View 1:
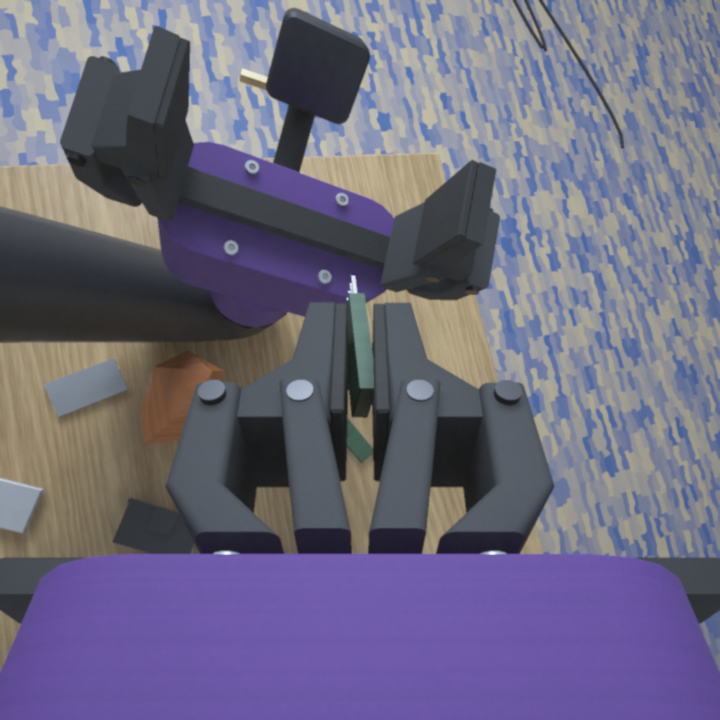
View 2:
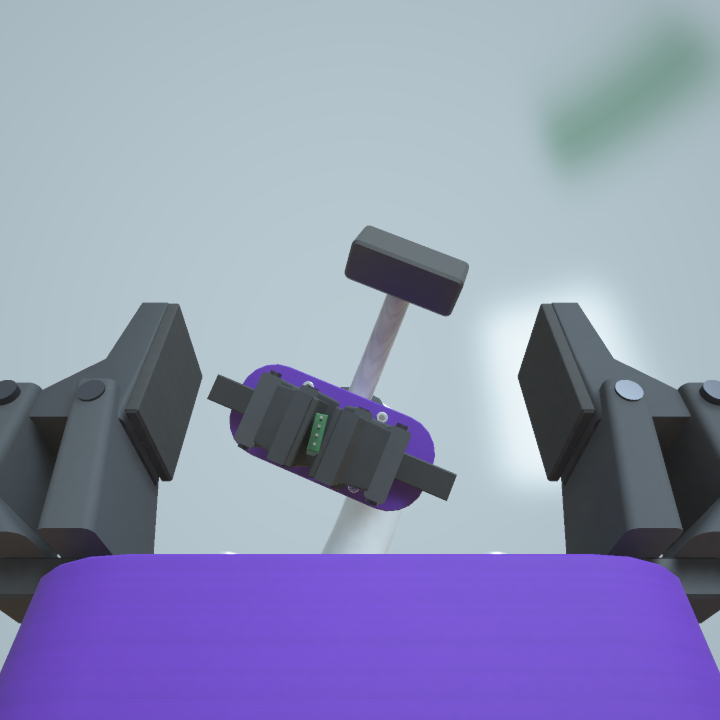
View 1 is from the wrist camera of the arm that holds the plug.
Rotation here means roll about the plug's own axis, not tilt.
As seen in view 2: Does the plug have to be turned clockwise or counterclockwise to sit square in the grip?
clockwise
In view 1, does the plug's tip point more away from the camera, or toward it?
away
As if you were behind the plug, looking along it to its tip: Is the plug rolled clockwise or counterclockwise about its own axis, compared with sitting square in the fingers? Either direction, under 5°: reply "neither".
clockwise
